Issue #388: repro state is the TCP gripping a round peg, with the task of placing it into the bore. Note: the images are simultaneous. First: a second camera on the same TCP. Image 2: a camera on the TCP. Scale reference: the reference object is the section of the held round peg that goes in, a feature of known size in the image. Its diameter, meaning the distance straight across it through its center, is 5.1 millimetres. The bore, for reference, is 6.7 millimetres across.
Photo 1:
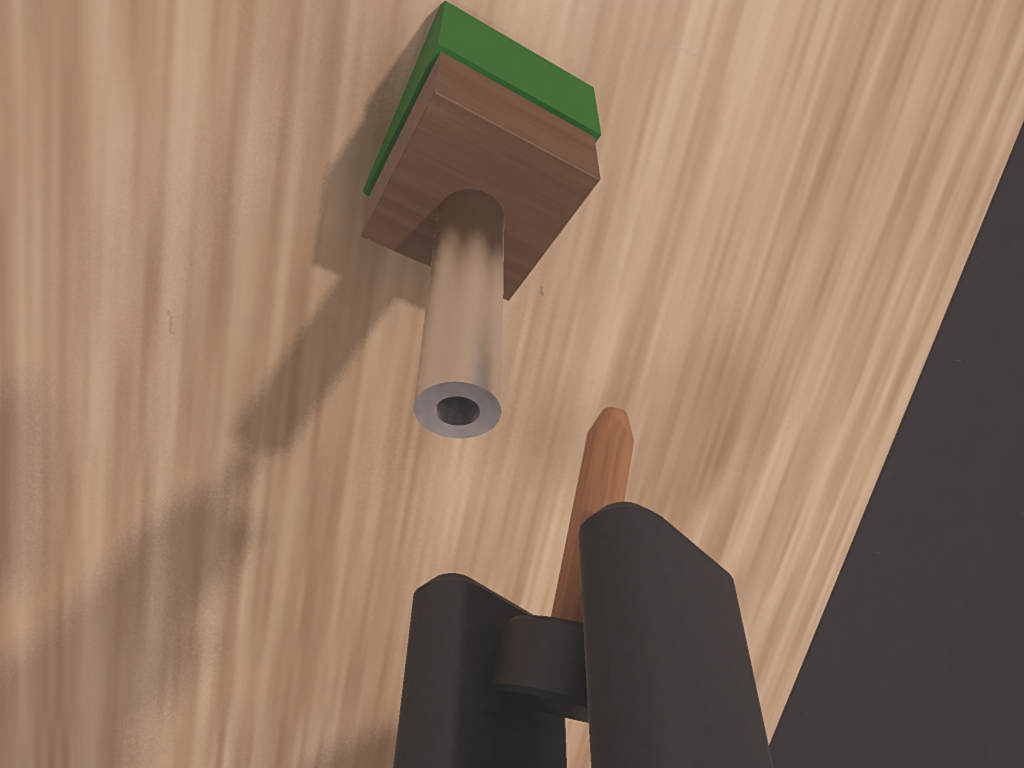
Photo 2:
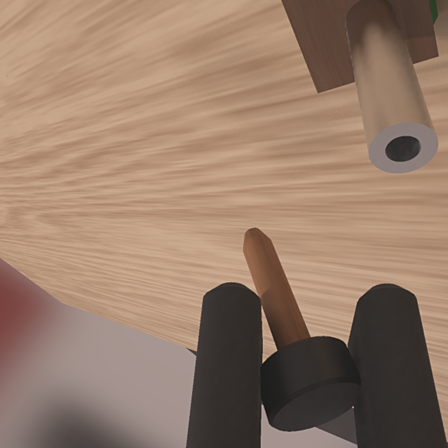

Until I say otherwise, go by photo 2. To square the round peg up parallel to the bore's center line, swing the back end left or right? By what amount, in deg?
Left, 18°

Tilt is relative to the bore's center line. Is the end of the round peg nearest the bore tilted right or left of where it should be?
left

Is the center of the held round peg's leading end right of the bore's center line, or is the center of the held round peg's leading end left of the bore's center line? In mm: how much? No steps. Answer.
Left, 28 mm
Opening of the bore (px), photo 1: (457, 411)
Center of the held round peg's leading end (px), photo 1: (614, 413)
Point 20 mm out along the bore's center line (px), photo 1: (449, 530)
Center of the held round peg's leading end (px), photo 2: (252, 233)
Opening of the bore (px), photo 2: (403, 149)
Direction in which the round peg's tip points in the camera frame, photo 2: [-0.29, -0.66, 0.69]
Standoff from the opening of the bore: 18 mm
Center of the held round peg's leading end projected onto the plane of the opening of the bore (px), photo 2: (255, 162)
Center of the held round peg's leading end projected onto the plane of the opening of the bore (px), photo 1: (601, 307)

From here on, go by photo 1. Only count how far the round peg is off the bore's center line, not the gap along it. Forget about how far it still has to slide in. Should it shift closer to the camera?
No

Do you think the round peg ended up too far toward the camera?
Yes
